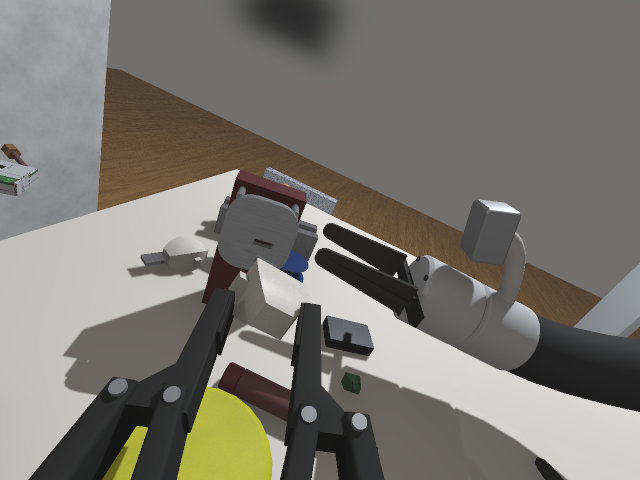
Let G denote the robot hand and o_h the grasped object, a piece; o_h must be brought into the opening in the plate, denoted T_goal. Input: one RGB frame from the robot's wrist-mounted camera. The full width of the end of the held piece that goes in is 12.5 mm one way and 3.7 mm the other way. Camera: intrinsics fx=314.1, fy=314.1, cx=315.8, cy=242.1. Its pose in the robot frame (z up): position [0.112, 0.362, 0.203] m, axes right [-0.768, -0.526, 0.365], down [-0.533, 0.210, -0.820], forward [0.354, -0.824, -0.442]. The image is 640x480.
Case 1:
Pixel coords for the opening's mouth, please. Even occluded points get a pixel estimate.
(262, 244)
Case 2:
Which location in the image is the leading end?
(265, 262)
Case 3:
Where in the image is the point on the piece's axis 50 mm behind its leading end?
(271, 309)
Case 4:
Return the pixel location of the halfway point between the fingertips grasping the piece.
(267, 308)
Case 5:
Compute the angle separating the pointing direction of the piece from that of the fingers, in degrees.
25 degrees
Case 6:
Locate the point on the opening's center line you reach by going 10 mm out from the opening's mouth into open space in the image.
(261, 251)
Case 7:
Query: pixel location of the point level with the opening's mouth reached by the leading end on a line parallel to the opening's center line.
(270, 222)
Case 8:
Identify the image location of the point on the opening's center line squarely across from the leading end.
(255, 288)
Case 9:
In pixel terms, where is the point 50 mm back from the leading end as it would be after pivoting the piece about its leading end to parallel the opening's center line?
(256, 327)
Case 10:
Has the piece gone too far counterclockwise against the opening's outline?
No
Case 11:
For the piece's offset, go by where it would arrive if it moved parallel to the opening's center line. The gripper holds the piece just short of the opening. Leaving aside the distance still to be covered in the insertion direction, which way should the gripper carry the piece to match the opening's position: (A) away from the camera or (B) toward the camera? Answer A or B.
A
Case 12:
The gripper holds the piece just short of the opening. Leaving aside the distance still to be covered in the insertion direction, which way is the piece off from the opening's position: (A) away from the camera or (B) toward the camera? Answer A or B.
B
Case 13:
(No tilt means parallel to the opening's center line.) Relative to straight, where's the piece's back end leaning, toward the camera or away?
It's leaning toward the camera.
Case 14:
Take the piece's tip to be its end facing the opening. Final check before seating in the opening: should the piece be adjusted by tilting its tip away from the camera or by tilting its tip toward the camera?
It should be adjusted by tilting its tip 11° toward the camera.
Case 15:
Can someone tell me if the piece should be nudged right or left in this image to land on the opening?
It should be nudged left.
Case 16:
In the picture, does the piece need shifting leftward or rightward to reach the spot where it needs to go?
It needs shifting leftward.
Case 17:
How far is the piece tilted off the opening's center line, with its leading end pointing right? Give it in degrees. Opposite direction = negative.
-6
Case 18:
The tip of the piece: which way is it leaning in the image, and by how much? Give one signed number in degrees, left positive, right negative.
6°
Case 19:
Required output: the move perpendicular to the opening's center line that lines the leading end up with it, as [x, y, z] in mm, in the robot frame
[-0.1, -0.1, -18.8]
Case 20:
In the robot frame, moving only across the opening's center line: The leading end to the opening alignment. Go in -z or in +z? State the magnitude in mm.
-z, 18.8 mm
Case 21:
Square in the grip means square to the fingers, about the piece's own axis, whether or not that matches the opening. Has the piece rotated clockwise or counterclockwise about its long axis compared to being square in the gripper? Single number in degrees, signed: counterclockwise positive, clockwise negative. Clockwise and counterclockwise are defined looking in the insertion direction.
-26
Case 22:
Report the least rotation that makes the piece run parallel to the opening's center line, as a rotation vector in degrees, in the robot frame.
[-9, -7, -4]
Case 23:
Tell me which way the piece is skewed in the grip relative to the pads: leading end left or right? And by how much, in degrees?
left, 12 degrees
